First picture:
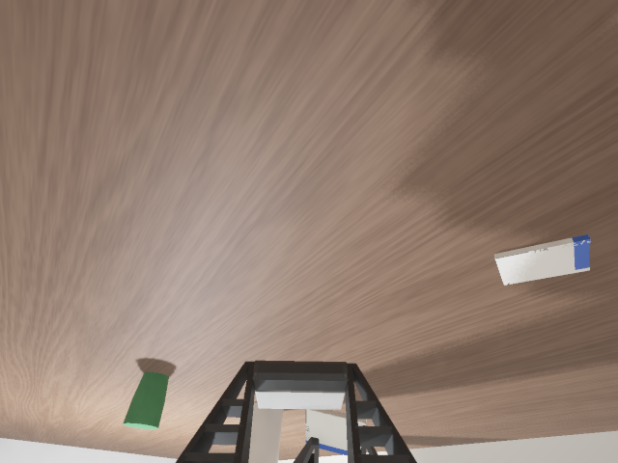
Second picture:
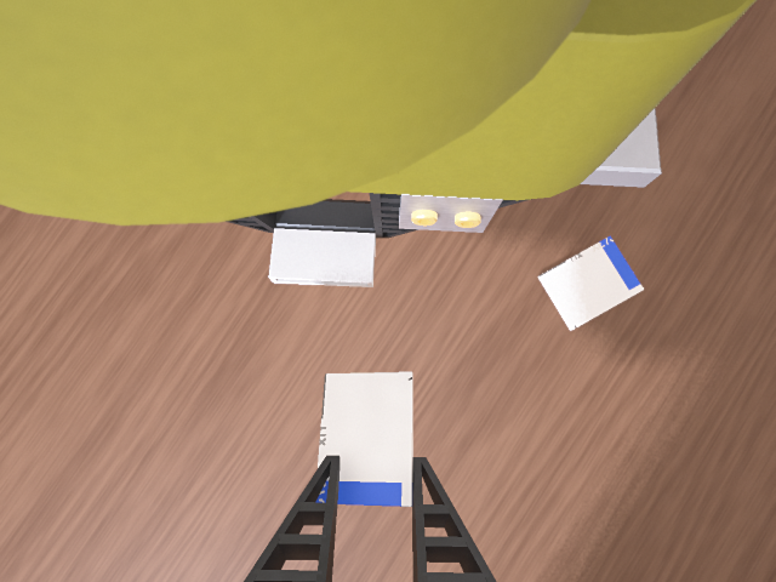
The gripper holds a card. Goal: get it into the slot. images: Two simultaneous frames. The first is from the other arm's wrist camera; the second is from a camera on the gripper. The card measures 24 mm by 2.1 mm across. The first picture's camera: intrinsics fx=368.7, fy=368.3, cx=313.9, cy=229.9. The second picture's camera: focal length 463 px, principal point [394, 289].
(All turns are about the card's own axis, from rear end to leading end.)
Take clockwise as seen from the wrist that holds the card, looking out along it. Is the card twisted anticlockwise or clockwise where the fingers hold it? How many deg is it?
14 degrees anticlockwise

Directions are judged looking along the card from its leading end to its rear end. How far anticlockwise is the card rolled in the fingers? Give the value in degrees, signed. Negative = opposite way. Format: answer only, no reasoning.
-14

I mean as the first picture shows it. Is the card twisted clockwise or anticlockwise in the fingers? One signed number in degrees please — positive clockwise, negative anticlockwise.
+14
